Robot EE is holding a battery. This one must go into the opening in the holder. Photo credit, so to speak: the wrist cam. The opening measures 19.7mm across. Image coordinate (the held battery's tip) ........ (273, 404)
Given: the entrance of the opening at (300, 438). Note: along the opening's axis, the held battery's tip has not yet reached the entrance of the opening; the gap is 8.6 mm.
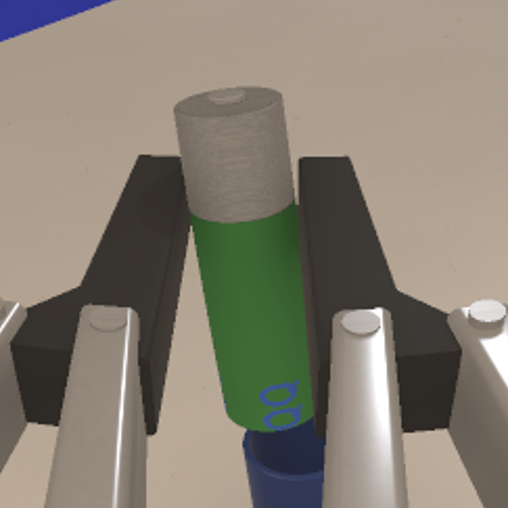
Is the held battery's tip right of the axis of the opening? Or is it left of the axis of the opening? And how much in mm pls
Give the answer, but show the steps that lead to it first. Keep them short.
Leading end at (273, 404), opening at (300, 438)
Gap along the axis ≈ 8.6 mm
Pushed straight in, it lands at (277, 431)
Its miss has a component of 22.5 px left
Scale that way ≈ 5.2 px/mm
Offset = 22.5 / 5.2 = 4.3 mm
Final answer: Left, 4.3 mm
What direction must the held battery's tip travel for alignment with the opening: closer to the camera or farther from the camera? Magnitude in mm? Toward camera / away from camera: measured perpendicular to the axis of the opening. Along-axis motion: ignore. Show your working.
Leading end at (273, 404), opening at (300, 438)
Gap along the axis ≈ 8.6 mm
Pushed straight in, it lands at (277, 431)
Its miss has a component of 9.5 px farther from the camera
Scale that way ≈ 3.47 px/mm
Offset = 9.5 / 3.47 = 2.7 mm
Final answer: Closer, 2.7 mm
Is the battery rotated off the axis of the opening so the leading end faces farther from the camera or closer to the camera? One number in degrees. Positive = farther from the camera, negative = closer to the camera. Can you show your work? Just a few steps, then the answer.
Leading end at (273, 404)
50 mm back along its center line: (239, 181)
If it were straight, that would be at (250, 198)
The difference has a component of 20.2 px farther from the camera
At about 2.93 px/mm, that's 20.2 / 2.93 = 6.9 mm
Its upper end leans asin(6.9 / 50) = 8° that way, so its leading end points closer to the camera
Final answer: -8
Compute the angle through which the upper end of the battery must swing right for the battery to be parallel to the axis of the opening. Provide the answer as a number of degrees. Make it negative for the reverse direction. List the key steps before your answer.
Leading end at (273, 404)
50 mm back along its center line: (239, 181)
If it were straight, that would be at (250, 198)
The difference has a component of 11.1 px left
At about 6.05 px/mm, that's 11.1 / 6.05 = 1.8 mm
Its upper end leans asin(1.8 / 50) = 2° that way, so its leading end points right
Final answer: 2
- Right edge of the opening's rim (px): (351, 432)
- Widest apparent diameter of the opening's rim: 103 px
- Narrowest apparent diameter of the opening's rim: 69 px
